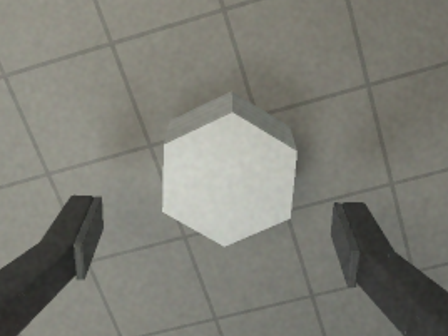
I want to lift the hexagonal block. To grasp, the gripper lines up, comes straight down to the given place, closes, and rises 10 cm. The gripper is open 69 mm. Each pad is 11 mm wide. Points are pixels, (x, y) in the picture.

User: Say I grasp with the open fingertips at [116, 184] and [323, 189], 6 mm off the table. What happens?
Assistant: It's held firmly, and lifts cleanly.
